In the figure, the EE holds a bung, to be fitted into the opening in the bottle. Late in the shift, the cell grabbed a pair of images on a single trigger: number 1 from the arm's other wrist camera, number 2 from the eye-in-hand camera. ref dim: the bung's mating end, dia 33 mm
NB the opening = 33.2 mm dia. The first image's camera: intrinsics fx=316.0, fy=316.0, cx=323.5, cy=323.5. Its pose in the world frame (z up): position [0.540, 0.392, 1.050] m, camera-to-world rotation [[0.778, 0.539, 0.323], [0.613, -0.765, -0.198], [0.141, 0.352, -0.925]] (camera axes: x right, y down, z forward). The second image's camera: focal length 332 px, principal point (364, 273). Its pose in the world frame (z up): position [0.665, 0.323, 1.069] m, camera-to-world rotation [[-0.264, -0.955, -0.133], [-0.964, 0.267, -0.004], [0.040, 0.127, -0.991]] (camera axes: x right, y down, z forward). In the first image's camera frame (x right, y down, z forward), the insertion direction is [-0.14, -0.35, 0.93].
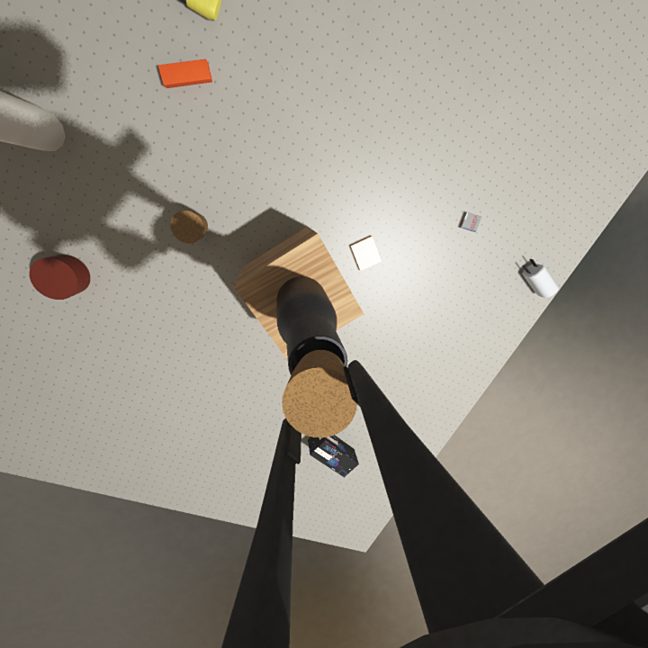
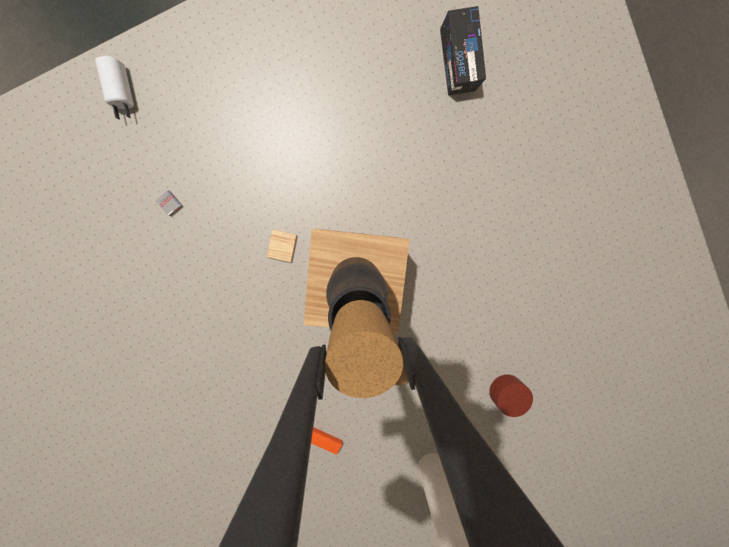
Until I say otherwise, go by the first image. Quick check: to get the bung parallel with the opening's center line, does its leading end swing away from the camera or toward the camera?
Toward
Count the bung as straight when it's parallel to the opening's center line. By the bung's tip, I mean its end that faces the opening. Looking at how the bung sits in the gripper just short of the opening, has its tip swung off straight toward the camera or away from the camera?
Its tip has swung 11° away from the camera.
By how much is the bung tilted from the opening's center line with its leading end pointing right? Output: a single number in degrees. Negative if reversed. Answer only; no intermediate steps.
6
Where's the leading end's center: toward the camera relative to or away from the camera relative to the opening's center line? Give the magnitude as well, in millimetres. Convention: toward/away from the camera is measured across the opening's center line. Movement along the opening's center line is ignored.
0.0 mm
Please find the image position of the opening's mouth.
(318, 363)
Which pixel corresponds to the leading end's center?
(320, 373)
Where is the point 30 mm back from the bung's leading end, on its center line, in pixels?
(319, 394)
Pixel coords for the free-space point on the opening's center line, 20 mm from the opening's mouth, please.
(322, 380)
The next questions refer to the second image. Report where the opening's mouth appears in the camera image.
(359, 317)
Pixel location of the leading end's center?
(360, 323)
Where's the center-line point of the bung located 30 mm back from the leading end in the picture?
(363, 353)
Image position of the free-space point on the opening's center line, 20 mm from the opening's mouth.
(360, 327)
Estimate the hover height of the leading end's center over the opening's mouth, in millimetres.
12.0 mm
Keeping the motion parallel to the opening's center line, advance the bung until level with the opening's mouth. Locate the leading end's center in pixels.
(359, 317)
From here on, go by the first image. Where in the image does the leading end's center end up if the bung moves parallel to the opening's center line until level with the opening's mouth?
(318, 363)
